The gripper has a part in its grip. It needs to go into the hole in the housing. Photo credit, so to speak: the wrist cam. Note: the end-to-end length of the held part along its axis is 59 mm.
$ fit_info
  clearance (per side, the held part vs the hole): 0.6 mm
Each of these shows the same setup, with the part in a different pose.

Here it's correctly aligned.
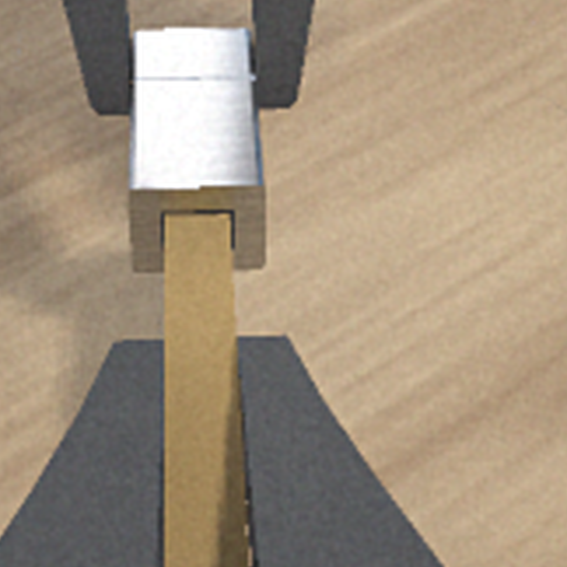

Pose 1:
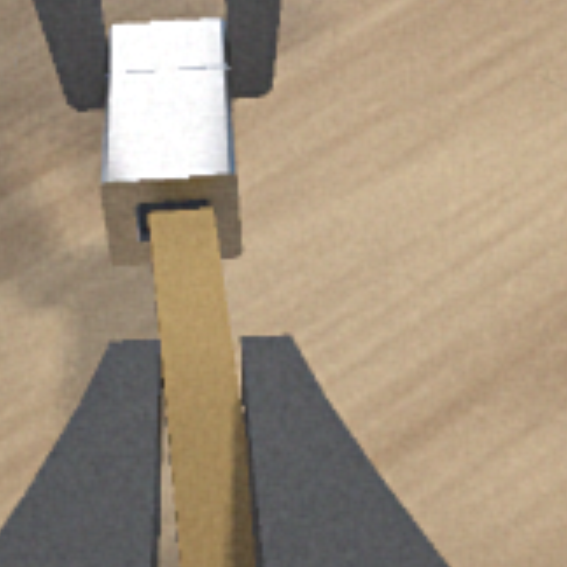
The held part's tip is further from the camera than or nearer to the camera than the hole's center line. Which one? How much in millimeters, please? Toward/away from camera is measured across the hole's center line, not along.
1 mm nearer
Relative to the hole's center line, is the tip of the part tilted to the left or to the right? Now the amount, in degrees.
4° left
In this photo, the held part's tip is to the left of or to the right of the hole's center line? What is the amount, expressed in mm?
1 mm right
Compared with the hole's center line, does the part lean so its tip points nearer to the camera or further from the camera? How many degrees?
2° nearer
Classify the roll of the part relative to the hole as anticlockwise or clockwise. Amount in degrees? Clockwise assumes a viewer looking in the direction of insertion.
3° clockwise
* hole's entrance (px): [172, 221]
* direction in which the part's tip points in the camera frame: [-0.12, -0.68, 0.73]

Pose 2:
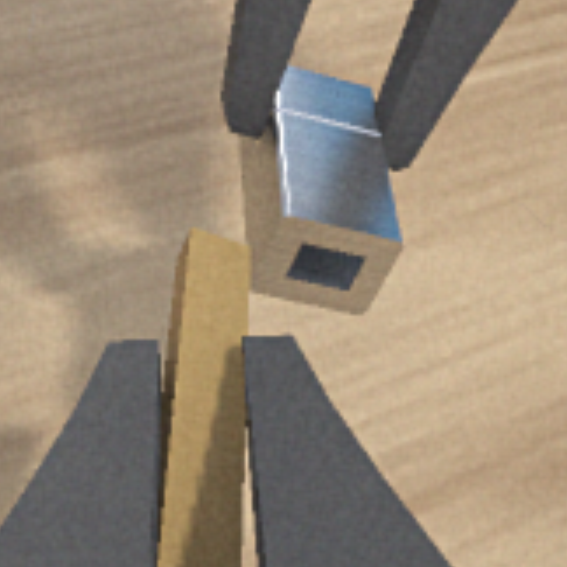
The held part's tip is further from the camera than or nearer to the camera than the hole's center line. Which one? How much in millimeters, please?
8 mm nearer
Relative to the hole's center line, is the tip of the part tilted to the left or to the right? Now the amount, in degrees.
3° right
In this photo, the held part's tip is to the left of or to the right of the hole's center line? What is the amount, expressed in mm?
14 mm left
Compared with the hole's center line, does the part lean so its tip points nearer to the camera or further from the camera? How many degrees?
9° further
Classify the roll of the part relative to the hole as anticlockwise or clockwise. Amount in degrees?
2° clockwise
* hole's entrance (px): [325, 267]
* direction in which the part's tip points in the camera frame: [0.01, -0.52, 0.86]
